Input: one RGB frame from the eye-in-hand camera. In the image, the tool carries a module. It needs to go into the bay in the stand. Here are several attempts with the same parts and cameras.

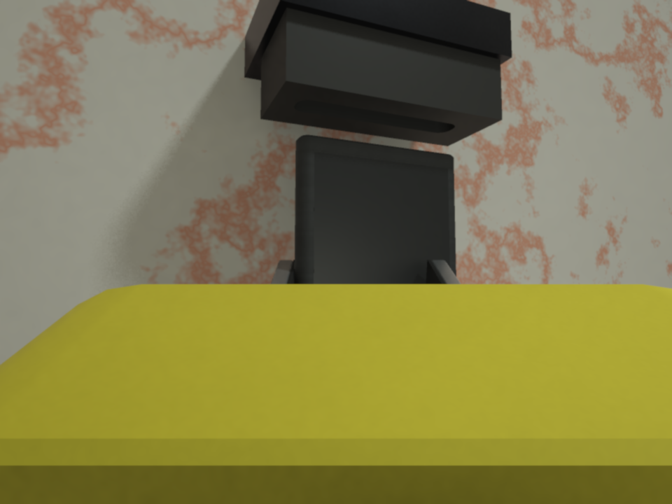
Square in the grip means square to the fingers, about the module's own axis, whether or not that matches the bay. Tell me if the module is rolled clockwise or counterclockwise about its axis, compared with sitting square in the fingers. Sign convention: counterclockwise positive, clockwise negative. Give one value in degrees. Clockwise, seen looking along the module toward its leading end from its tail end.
-22

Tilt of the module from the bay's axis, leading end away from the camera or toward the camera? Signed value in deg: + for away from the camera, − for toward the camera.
0

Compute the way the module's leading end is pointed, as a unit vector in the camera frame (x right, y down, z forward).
[0.00, -1.00, 0.09]

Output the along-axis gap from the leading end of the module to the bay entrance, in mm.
9.4 mm

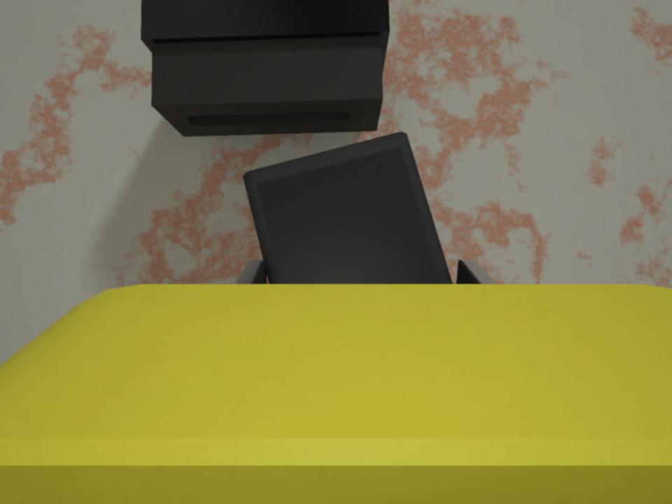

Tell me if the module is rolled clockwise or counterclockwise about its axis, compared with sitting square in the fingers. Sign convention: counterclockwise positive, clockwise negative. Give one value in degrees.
0

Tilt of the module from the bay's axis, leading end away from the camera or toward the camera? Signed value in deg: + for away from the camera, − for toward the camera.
5

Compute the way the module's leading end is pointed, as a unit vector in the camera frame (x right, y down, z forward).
[-0.26, -0.96, 0.14]

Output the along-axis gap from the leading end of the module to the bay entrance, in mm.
14.6 mm

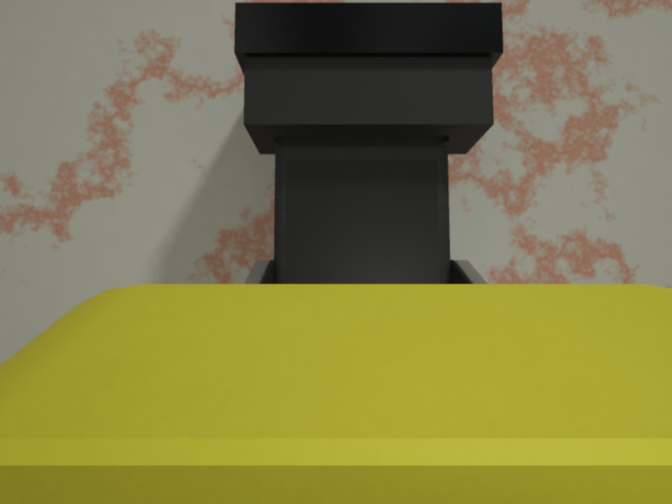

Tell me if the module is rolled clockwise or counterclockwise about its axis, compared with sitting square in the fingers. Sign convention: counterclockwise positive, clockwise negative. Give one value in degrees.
0

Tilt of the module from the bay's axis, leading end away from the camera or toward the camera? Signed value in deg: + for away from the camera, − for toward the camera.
0

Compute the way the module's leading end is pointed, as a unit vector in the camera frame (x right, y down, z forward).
[0.00, -1.00, 0.09]

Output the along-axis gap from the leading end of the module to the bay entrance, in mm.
2.6 mm

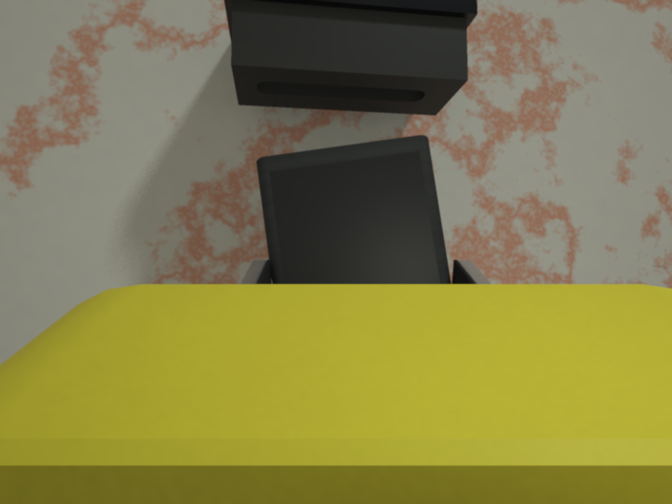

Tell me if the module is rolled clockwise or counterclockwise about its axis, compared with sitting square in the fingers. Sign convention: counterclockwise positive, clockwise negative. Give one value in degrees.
0

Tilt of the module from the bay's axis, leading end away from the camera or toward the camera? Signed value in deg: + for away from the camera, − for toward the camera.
-1

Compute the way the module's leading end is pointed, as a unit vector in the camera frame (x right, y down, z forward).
[-0.14, -0.99, 0.07]

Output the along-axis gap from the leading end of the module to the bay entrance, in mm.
19.9 mm

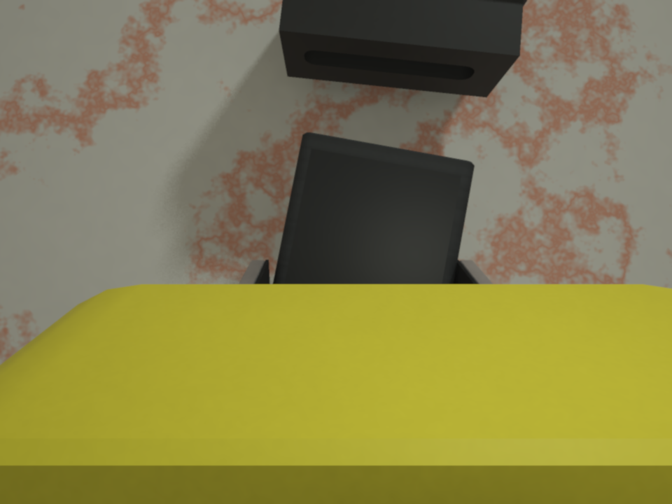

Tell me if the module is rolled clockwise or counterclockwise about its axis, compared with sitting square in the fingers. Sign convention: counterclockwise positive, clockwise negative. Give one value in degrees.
2

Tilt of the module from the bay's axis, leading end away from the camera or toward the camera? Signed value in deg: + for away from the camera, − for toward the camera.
-2

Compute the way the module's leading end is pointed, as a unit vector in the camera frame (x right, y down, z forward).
[0.19, -0.98, 0.05]

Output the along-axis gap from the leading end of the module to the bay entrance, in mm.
28.2 mm

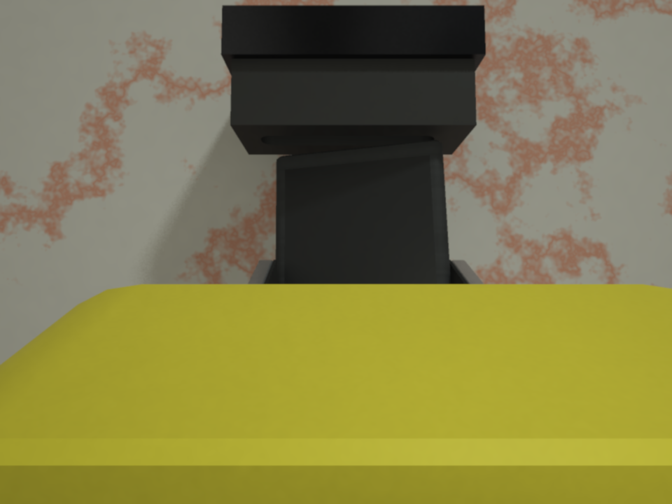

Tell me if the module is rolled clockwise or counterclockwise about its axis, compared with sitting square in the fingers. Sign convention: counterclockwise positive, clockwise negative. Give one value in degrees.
13

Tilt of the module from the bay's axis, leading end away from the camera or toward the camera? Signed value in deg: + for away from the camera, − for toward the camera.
5

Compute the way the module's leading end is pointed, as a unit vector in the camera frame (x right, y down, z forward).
[-0.02, -0.98, 0.18]

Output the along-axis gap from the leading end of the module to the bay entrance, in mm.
3.1 mm

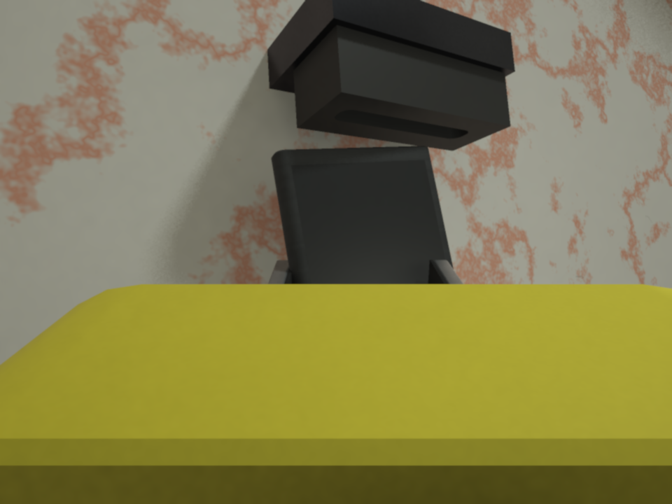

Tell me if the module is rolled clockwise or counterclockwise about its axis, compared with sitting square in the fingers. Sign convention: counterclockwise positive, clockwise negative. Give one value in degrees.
-22

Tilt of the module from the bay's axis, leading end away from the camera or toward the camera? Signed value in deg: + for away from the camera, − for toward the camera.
1

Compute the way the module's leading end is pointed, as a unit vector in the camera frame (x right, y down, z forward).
[-0.17, -0.98, 0.12]

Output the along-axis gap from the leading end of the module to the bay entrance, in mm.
11.2 mm

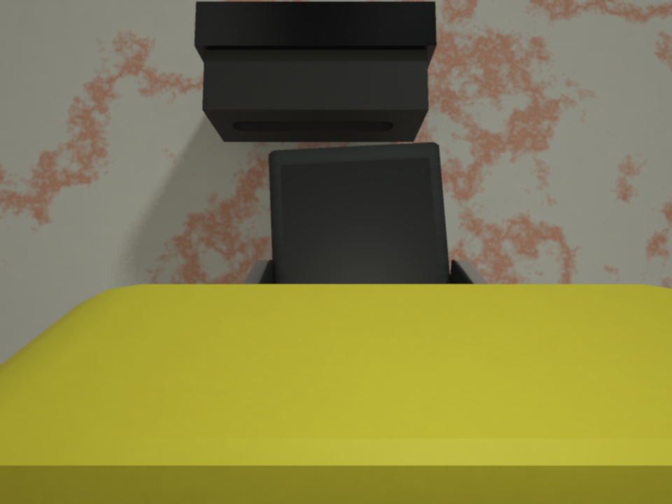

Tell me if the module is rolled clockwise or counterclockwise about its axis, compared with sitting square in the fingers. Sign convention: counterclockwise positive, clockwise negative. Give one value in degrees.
0

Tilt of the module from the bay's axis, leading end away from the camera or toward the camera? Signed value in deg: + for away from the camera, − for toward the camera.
0

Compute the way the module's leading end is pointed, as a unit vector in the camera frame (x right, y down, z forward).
[-0.05, -0.99, 0.12]

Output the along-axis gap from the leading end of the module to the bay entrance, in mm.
11.9 mm
